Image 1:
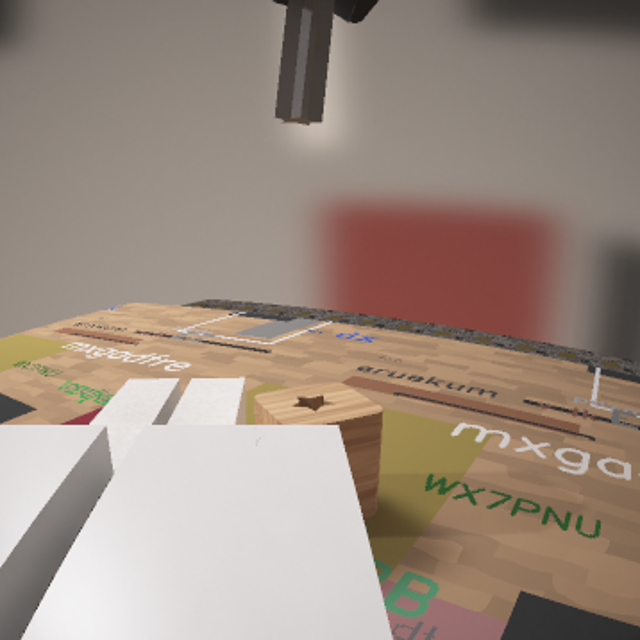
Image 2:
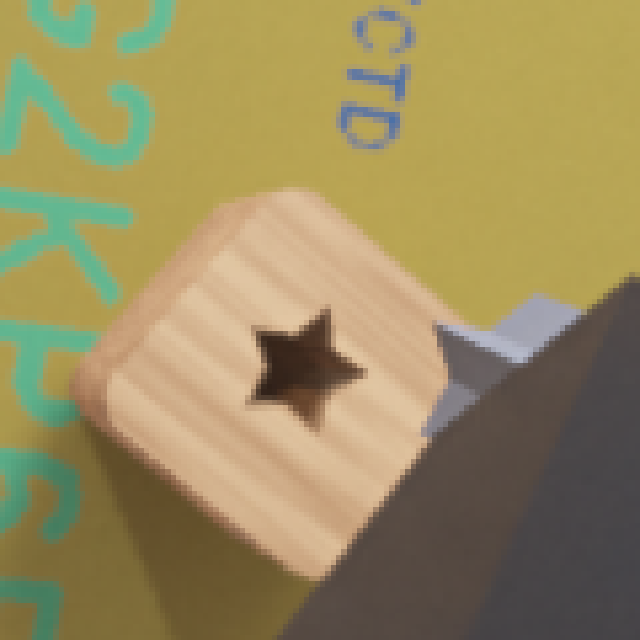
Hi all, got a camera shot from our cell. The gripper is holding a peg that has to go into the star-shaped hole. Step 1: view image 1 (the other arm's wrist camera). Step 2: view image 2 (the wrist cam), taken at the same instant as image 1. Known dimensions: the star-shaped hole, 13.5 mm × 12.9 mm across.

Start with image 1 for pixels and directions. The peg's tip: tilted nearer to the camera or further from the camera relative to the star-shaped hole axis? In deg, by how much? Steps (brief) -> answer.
Tip at [297, 121]
30 mm back along its center line: [308, 21]
If it were straight, that would be at [294, 21]
The difference has a component of 0.7 px nearer to the camera
At about 1.27 px/mm, that's 0.7 / 1.27 = 0.6 mm
Its back end leans asin(0.6 / 30) = 1° that way, so its tip points further from the camera
Answer: 1° further
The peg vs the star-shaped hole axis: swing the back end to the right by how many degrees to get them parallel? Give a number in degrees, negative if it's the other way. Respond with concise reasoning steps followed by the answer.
Tip at [297, 121]
30 mm back along its center line: [308, 21]
If it were straight, that would be at [294, 21]
The difference has a component of 14.2 px to the right
At about 3.76 px/mm, that's 14.2 / 3.76 = 3.8 mm
Its back end leans asin(3.8 / 30) = 7° that way, so its tip points to the left
Answer: -7
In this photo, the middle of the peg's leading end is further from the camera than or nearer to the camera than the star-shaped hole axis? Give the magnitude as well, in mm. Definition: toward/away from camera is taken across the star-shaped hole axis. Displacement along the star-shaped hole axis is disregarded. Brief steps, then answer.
Tip at [297, 121], star-shaped hole at [312, 402]
Gap along the axis ≈ 80.8 mm
Pushed straight in, it lands at [304, 404]
Its miss has a component of 1.6 px nearer to the camera
Scale that way ≈ 1.22 px/mm
Offset = 1.6 / 1.22 = 1.3 mm
Answer: 1.3 mm nearer
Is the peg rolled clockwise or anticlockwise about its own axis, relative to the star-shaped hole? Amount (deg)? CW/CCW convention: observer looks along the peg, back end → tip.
0°
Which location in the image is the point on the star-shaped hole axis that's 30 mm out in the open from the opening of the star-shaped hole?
[311, 302]
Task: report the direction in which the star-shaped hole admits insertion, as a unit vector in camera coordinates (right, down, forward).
[0.03, 0.91, 0.41]
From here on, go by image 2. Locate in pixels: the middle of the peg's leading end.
[498, 381]
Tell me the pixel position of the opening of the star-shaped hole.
[302, 370]
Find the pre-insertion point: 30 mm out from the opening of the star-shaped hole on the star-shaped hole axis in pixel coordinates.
[367, 380]
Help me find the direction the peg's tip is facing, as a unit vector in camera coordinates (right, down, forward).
[-0.43, -0.02, 0.90]
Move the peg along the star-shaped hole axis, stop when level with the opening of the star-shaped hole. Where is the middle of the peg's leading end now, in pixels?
[281, 353]
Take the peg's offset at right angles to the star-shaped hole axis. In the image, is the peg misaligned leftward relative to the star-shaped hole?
Yes
